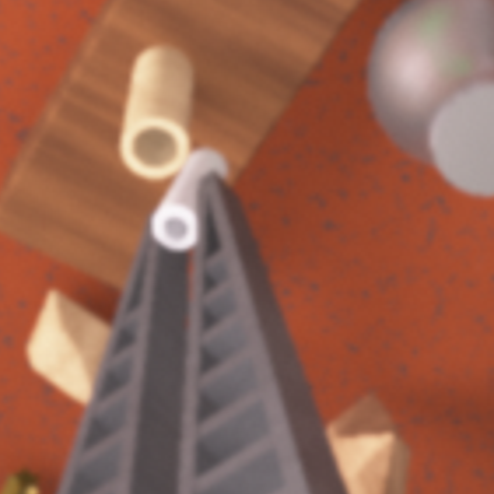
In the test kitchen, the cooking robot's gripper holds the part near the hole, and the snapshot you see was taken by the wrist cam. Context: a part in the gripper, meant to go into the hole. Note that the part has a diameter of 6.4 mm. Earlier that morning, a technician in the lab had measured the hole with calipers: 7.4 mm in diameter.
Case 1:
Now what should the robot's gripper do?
Tilt the part's rear end 11° right and 6° to the far side, pivoting on its tip. Shift the part 8 mm left and 2 mm to the near side. Then slide it straight in.
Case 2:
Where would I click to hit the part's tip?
(206, 168)
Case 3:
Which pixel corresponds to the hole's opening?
(154, 148)
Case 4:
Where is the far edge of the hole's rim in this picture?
(153, 168)
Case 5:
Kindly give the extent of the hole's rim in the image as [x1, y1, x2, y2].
[130, 126, 178, 168]
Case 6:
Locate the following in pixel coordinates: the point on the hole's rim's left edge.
(130, 146)
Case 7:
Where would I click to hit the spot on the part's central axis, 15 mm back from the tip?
(186, 208)
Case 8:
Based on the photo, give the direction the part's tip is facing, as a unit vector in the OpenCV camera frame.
[0.18, -0.35, 0.92]
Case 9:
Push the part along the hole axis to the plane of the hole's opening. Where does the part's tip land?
(206, 164)
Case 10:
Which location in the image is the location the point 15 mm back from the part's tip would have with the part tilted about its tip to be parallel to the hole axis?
(205, 220)
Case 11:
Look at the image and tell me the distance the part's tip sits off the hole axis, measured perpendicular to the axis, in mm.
8
